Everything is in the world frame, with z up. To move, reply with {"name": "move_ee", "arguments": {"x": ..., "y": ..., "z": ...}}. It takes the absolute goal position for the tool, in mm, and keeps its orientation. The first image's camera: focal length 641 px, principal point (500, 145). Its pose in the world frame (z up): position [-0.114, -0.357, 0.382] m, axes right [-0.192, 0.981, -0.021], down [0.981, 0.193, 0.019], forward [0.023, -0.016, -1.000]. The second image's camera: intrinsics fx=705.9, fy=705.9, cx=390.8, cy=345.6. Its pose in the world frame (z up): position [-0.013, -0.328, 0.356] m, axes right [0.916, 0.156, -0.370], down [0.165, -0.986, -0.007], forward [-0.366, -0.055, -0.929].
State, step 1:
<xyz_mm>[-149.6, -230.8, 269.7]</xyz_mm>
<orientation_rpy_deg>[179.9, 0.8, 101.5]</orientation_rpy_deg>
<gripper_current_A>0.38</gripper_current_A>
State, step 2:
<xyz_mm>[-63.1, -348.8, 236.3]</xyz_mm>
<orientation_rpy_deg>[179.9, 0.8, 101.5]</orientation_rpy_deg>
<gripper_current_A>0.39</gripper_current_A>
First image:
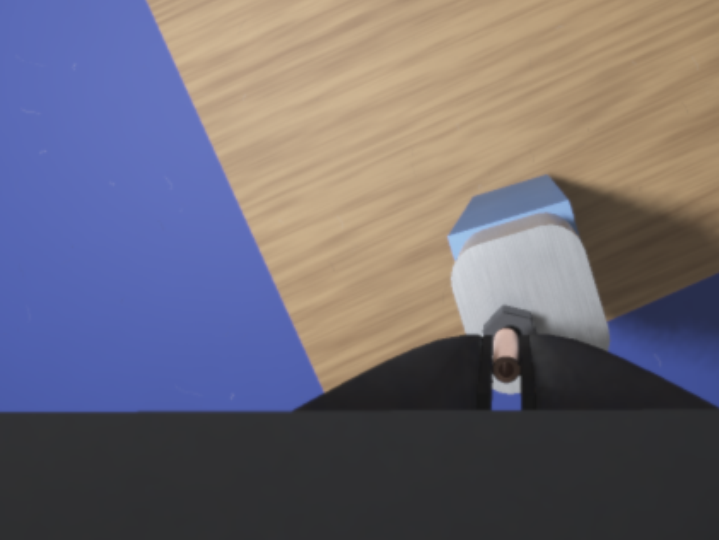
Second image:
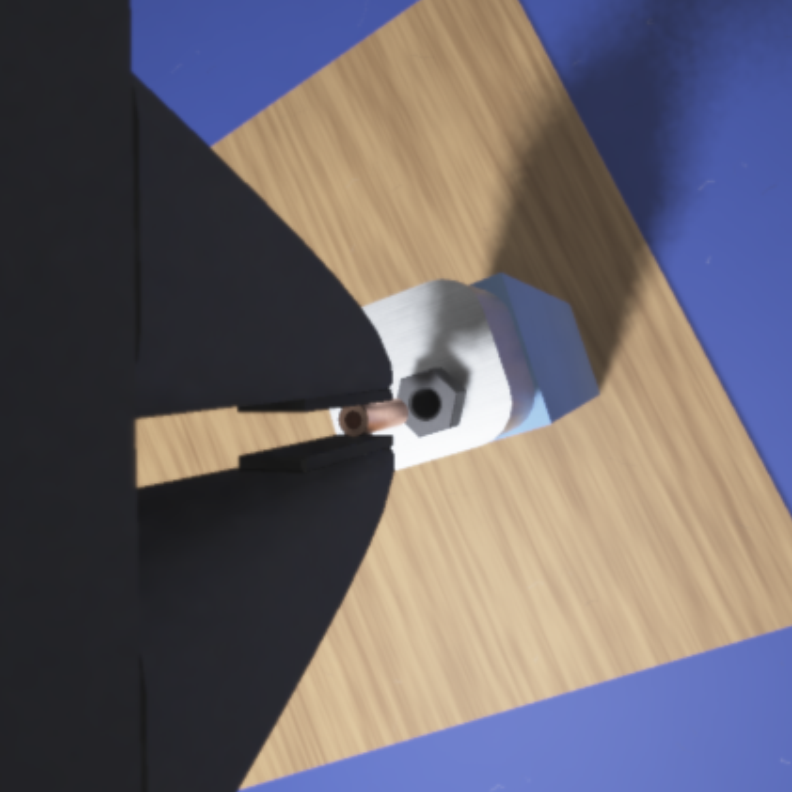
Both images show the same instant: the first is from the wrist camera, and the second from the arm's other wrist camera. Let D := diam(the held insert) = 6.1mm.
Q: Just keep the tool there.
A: {"name": "move_ee", "arguments": {"x": -63.1, "y": -348.8, "z": 236.3}}
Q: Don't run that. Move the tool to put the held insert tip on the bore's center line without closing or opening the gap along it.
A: {"name": "move_ee", "arguments": {"x": -60.4, "y": -347.1, "z": 236.3}}
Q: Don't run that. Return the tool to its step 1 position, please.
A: {"name": "move_ee", "arguments": {"x": -149.6, "y": -230.8, "z": 269.7}}
